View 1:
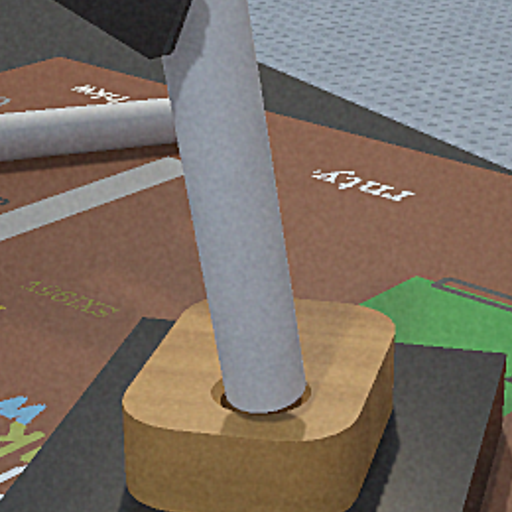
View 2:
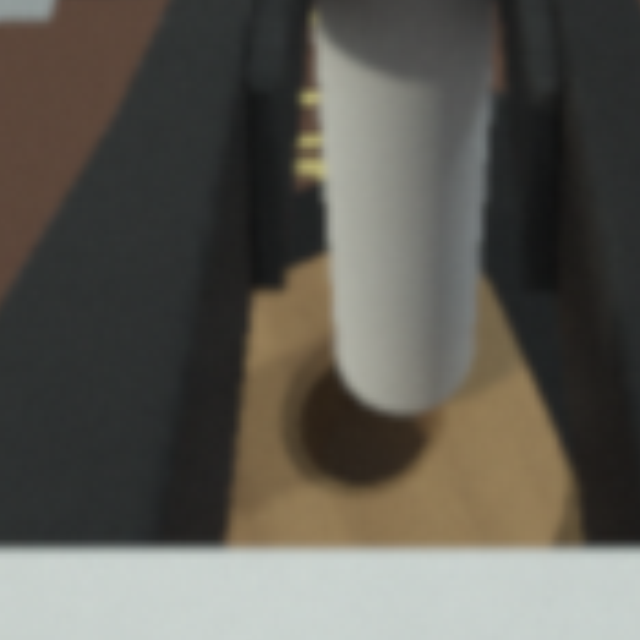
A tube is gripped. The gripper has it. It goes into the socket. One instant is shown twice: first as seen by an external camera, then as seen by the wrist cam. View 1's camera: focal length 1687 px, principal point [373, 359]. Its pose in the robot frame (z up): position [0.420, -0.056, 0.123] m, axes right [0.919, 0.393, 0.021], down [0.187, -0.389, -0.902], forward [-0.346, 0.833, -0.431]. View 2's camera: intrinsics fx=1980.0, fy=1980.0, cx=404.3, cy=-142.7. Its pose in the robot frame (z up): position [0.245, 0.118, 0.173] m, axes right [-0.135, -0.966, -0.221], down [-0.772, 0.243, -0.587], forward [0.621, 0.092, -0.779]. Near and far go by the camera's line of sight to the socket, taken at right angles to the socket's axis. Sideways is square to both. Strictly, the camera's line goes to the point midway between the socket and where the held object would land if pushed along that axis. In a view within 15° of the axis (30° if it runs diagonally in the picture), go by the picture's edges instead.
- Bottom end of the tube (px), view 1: [265, 387]
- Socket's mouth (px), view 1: [261, 391]
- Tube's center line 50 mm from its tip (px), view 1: [213, 83]
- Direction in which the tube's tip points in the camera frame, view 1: [0.10, 0.80, 0.59]
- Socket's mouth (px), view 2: [363, 412]
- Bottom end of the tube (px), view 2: [404, 347]
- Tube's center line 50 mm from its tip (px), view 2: [404, 53]
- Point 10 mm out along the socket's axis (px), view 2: [335, 368]
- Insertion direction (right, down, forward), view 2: [0.22, 0.59, 0.78]
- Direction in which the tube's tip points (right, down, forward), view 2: [0.00, 0.60, 0.80]
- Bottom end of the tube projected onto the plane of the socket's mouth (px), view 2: [414, 363]
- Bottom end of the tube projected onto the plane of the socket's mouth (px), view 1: [265, 410]
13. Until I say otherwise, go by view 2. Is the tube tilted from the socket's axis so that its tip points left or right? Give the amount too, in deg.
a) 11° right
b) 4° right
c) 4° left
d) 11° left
d
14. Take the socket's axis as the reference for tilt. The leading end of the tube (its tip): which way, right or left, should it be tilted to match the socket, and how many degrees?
Right, 11°
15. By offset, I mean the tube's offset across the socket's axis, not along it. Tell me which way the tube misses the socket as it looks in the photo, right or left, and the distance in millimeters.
Right, 6 millimeters
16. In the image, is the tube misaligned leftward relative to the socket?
No
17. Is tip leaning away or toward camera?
away
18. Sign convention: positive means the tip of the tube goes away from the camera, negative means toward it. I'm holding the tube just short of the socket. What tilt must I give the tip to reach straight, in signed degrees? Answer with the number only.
-7
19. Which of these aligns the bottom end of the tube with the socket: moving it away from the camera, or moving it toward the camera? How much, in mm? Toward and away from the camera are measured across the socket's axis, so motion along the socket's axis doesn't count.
Toward, 1 mm
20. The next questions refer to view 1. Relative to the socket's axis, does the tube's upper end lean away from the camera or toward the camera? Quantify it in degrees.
Toward, 10°
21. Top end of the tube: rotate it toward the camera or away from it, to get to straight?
Away
